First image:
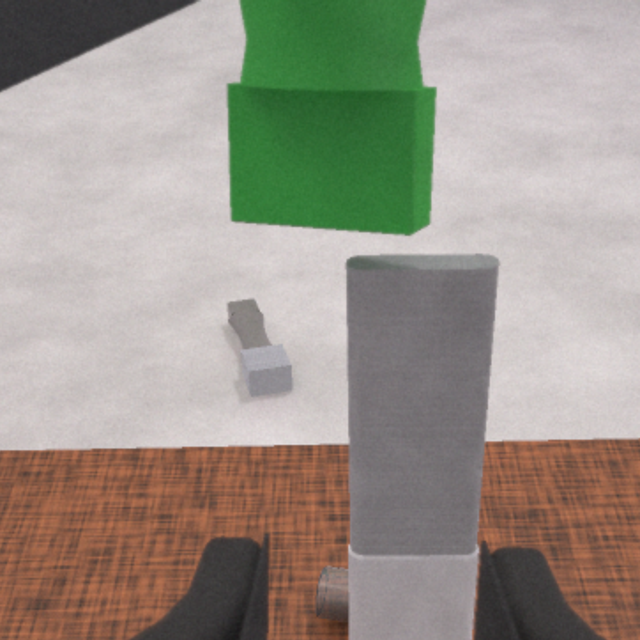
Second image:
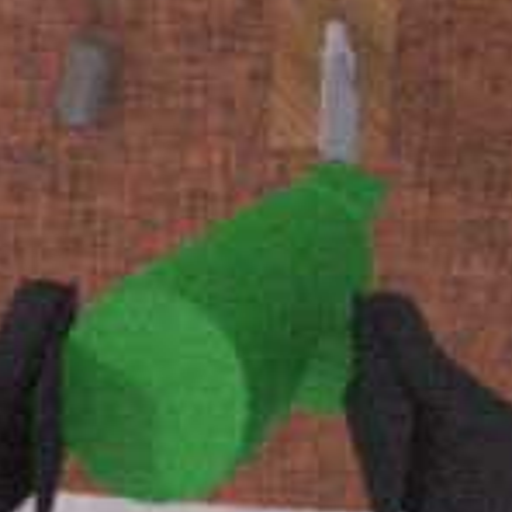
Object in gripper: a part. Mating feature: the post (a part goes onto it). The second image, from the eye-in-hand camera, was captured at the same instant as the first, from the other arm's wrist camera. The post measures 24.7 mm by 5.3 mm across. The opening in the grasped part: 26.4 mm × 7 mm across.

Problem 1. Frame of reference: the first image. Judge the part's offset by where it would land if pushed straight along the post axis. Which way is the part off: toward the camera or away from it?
Away from the camera, 1.0 mm.
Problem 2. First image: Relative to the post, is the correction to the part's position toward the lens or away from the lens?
Toward the lens
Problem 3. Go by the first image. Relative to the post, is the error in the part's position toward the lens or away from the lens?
Away from the lens
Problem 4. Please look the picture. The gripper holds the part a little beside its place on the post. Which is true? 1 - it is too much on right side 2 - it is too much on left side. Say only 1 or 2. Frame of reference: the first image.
2
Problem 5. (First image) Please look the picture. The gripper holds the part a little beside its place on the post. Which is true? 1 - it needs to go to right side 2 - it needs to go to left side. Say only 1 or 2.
1
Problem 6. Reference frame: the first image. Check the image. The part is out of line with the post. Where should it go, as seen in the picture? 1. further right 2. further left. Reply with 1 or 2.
1
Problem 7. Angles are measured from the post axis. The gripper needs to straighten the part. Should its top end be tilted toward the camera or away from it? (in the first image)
toward
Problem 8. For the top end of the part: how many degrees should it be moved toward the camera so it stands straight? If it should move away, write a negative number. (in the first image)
+15.1°
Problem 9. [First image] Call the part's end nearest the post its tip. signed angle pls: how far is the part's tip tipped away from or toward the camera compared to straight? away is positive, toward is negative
-15.1°
